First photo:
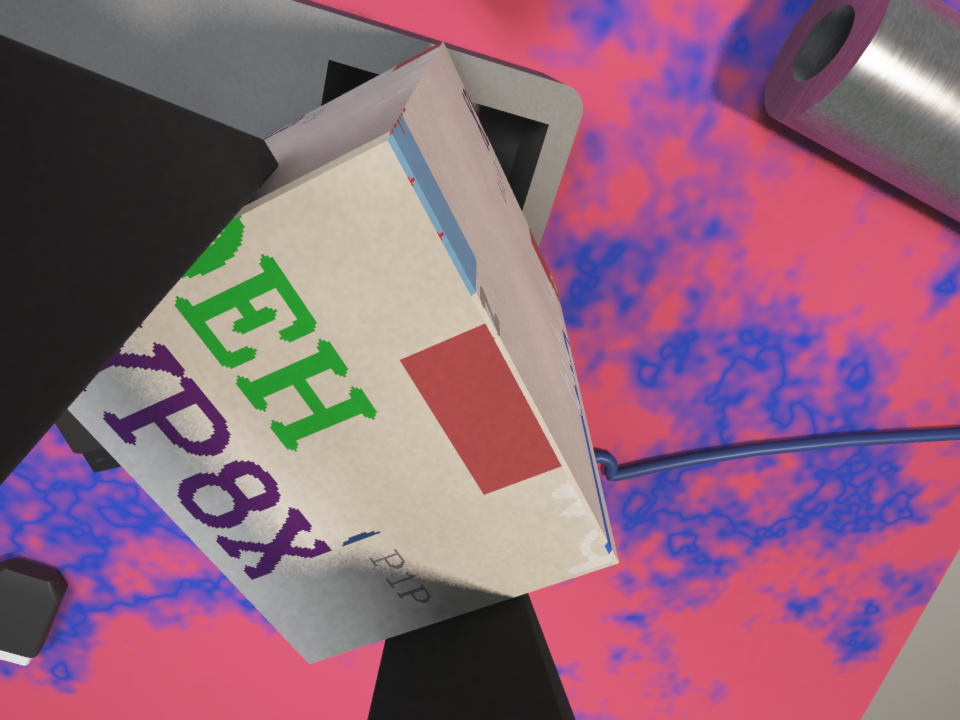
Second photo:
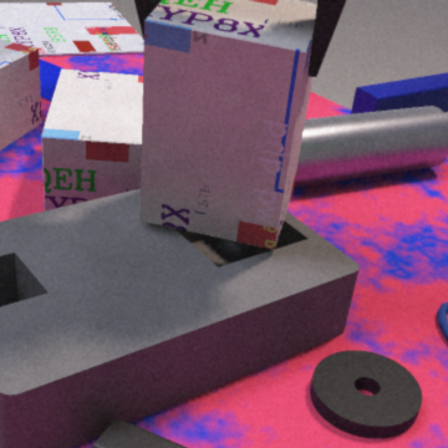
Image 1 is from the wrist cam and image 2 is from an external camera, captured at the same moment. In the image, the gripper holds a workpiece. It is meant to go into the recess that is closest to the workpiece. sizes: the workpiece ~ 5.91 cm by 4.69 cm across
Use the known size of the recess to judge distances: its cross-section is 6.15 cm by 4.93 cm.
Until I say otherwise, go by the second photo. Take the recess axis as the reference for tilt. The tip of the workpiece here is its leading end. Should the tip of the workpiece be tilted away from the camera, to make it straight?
No

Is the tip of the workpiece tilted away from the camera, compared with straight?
Yes

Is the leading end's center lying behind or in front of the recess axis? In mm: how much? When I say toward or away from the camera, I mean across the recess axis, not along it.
Behind, 2.4 mm

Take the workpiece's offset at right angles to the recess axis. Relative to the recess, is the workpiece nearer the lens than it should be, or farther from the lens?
Farther

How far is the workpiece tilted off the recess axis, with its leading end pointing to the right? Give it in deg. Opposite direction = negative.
0

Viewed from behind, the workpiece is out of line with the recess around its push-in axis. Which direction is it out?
Counterclockwise
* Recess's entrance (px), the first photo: [410, 227]
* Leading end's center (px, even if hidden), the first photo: [411, 218]
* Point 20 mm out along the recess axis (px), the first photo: [407, 254]
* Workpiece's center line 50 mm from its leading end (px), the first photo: [382, 315]
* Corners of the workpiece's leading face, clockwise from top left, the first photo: [253, 145], [442, 44], [553, 284], [386, 356]
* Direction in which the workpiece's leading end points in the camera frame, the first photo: [0.00, -0.50, 0.86]
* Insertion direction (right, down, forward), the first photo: [-0.07, -0.46, 0.89]
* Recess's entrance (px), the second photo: [223, 218]
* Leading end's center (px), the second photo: [219, 206]
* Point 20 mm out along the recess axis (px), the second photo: [228, 179]
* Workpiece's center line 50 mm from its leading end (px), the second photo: [230, 104]
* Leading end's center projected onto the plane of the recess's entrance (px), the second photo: [218, 215]
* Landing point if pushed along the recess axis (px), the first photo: [411, 213]
